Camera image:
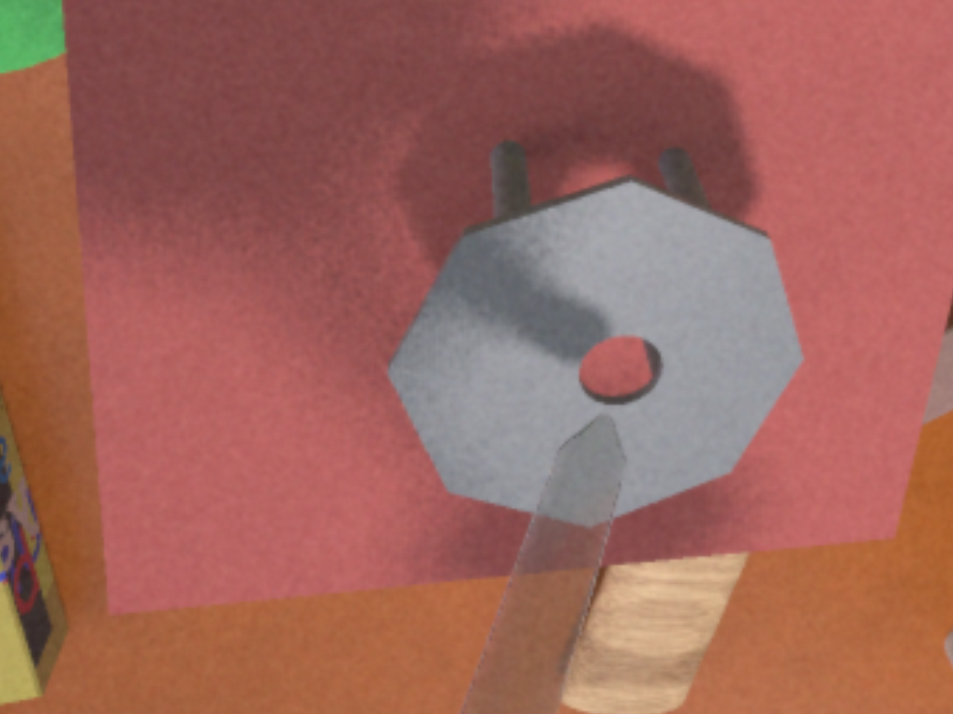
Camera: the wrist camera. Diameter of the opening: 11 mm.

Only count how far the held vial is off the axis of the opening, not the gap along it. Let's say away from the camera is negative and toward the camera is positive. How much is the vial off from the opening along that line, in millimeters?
+2 mm
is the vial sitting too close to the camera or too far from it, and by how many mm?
too close to the camera, 2 mm
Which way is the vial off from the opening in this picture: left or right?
left
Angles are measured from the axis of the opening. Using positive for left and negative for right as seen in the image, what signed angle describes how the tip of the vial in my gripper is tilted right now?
-18.6°
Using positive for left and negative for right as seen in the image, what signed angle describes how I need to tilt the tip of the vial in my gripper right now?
18.6°
